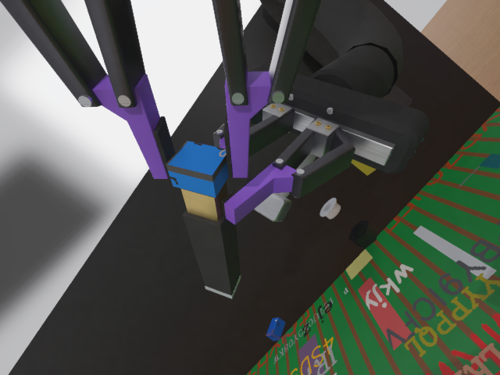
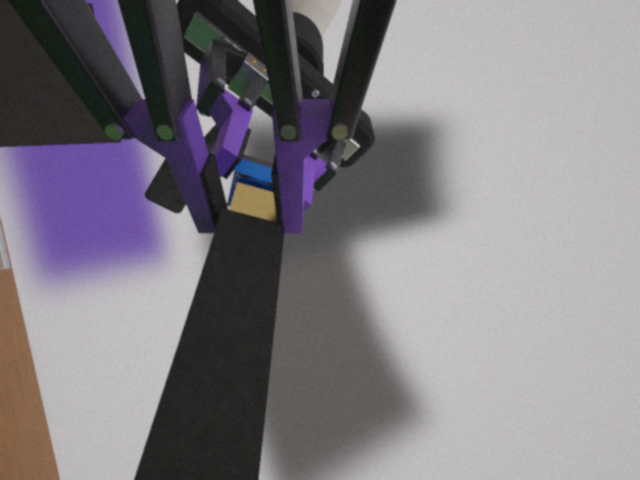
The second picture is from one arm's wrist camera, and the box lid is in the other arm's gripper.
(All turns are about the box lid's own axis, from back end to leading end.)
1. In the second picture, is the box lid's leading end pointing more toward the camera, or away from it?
Toward
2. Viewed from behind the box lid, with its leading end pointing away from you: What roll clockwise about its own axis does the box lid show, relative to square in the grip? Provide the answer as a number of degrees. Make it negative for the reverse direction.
19.9
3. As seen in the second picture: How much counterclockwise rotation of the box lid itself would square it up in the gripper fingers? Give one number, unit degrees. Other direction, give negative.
-19.9
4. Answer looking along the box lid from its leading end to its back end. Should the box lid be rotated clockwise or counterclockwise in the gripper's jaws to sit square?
Clockwise
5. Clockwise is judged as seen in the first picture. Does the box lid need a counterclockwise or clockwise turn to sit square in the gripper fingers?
Counterclockwise
